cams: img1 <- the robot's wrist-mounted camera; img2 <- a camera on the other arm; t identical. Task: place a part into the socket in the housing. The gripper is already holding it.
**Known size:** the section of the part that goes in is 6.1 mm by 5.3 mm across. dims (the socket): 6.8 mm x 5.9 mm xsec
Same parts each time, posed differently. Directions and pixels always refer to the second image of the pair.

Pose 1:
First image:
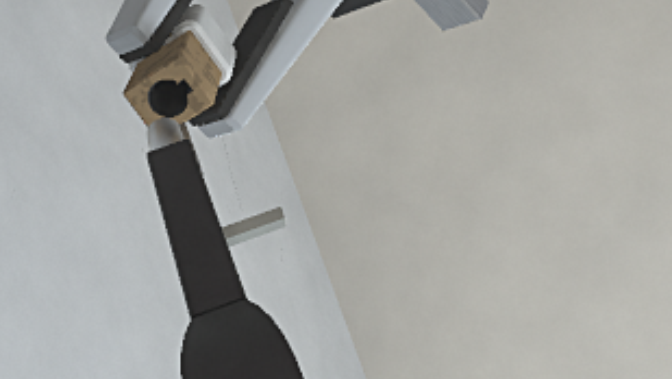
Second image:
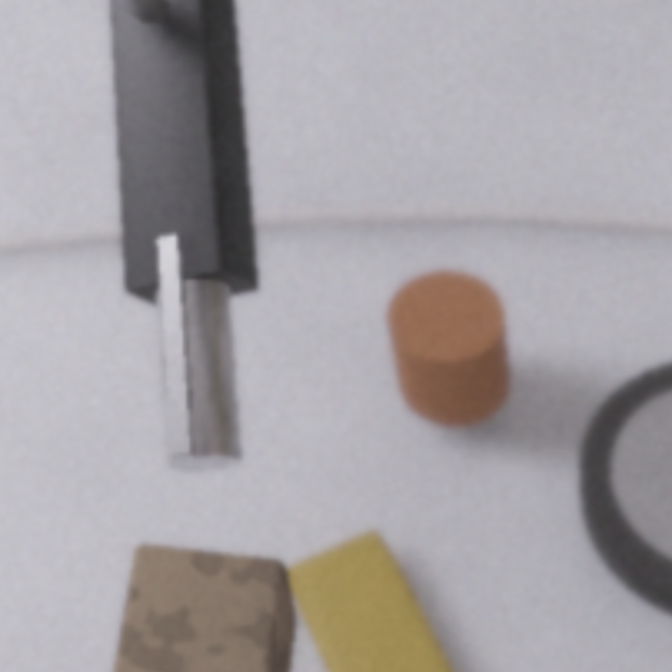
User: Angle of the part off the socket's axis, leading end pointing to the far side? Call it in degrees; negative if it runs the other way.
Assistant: 10

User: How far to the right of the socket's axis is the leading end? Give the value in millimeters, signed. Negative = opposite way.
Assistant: -2

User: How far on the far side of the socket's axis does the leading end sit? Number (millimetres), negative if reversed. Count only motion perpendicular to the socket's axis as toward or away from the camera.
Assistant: 1

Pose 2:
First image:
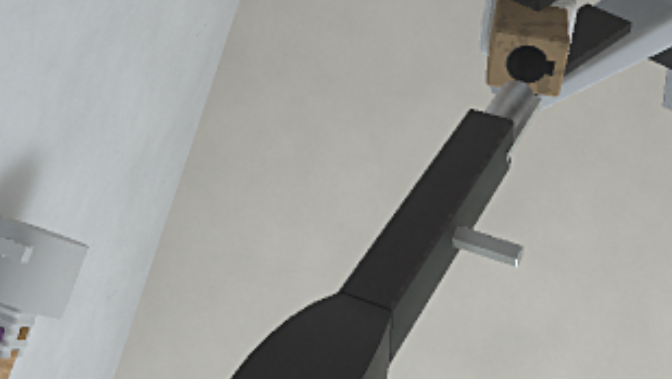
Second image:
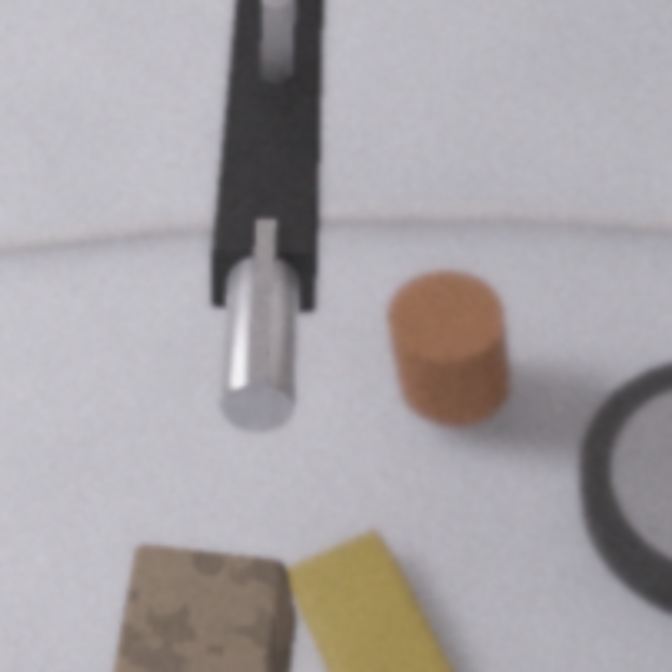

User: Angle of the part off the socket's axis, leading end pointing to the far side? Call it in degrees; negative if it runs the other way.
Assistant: -17

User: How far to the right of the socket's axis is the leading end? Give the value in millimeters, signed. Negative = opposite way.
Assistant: 1

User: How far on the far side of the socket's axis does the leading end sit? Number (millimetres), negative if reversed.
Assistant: 1

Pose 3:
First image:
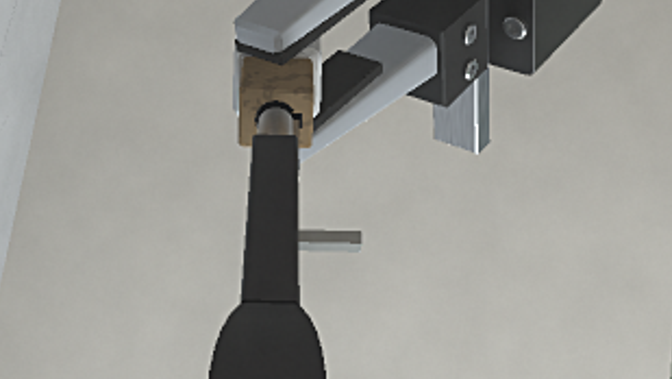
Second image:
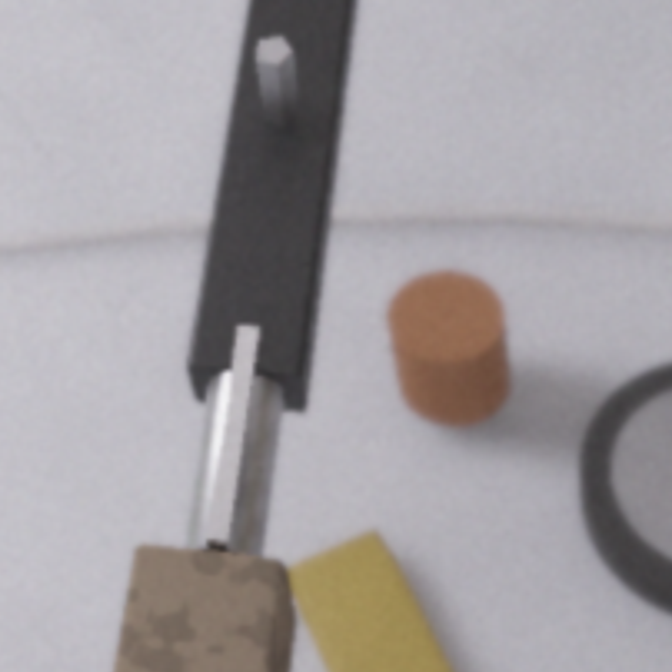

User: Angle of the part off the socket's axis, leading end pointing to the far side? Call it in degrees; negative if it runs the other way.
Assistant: 0

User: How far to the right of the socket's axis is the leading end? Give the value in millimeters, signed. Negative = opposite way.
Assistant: 0

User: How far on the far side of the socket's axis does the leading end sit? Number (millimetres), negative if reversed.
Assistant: 0

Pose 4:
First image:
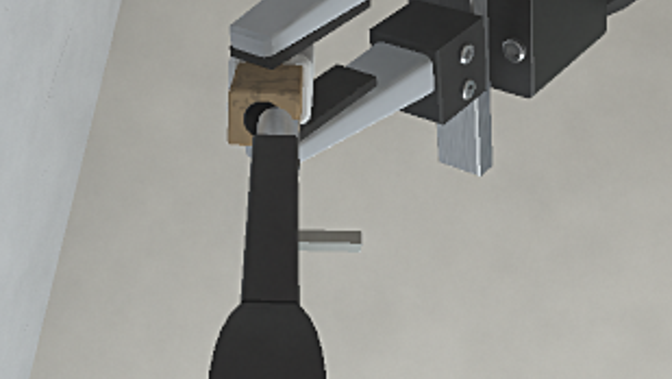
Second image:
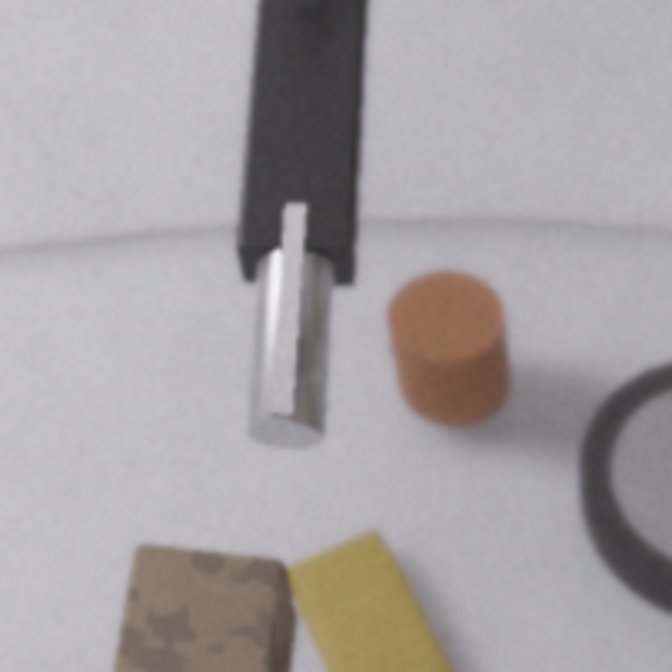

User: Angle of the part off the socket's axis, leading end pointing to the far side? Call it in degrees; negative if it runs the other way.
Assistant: 3

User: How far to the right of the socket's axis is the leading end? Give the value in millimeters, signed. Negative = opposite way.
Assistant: 3

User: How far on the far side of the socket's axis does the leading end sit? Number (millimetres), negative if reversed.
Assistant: -3
